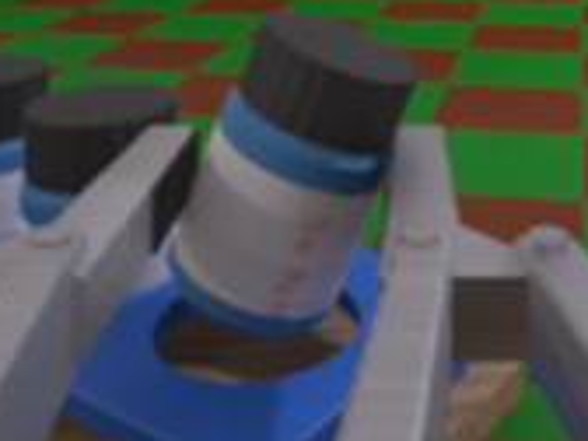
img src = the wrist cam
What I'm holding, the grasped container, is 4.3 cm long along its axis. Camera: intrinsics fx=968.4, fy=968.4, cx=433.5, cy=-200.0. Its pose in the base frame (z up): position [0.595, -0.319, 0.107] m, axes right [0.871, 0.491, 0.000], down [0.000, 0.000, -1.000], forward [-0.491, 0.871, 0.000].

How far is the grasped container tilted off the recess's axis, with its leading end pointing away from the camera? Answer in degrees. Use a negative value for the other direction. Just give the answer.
5

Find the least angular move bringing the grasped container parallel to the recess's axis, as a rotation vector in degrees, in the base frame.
[10, -19, 0]

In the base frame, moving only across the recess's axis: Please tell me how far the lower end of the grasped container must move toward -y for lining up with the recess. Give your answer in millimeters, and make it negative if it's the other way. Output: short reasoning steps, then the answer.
Move to the right ≈ 1.9 mm, along [0.77, 0.64, 0.00]
Move further from the camera ≈ -0.2 mm, along [-0.64, 0.77, 0.00]
y: 1.9 × 0.64 + -0.2 × 0.77 = 1.1 mm
=> -1.1

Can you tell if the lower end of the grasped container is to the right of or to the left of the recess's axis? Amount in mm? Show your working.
Leading end at (246, 287), recess at (258, 321)
Gap along the axis ≈ 5.8 mm
Pushed straight in, it lands at (246, 322)
Its miss has a component of 12.0 px to the left
Scale that way ≈ 6.16 px/mm
Offset = 12.0 / 6.16 = 1.9 mm
=> Left, 1.9 mm

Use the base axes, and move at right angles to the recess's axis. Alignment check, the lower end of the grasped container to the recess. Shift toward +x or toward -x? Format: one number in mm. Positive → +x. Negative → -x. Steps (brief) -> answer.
Move to the right ≈ 1.9 mm, along [0.77, 0.64, 0.00]
Move further from the camera ≈ -0.2 mm, along [-0.64, 0.77, 0.00]
x: 1.9 × 0.77 + -0.2 × -0.64 = 1.6 mm
=> 1.6

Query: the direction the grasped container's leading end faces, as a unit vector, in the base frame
[-0.32, -0.18, -0.93]

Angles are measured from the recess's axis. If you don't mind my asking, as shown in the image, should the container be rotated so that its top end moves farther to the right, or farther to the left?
Its top end should move 21° farther to the left.
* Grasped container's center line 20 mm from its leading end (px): (290, 175)
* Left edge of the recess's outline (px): (152, 332)
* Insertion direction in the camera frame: [0.00, 1.00, 0.00]
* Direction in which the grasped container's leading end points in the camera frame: [-0.37, 0.93, 0.01]
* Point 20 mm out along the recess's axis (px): (258, 201)
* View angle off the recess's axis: 62°
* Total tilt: 22°
